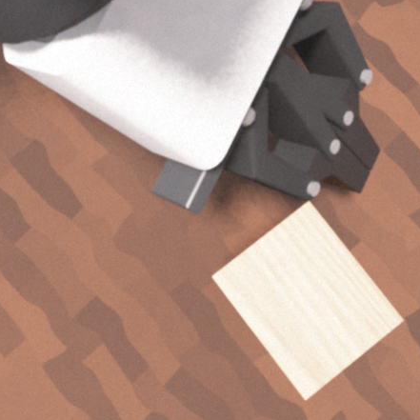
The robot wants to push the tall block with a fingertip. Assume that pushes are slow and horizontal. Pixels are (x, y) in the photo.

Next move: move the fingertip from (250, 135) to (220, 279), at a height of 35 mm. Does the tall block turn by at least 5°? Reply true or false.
true

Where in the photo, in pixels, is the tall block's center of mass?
(290, 288)

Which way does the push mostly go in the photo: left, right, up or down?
down
